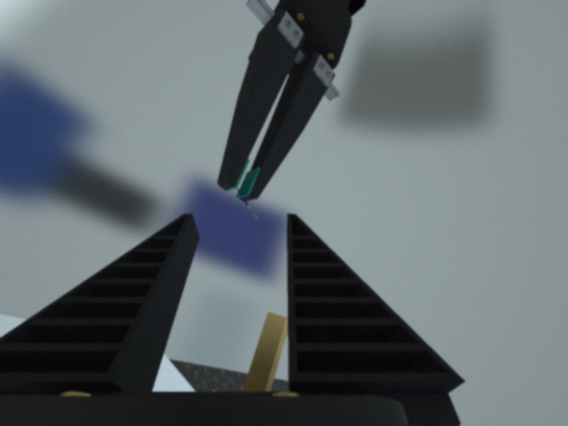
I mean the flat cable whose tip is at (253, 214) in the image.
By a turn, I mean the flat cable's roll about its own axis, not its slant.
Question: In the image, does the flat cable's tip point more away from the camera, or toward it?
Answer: Toward

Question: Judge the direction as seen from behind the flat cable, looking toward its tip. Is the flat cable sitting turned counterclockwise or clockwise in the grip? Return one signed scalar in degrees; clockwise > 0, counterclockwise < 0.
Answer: -23

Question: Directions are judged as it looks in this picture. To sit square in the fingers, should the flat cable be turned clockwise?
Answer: No
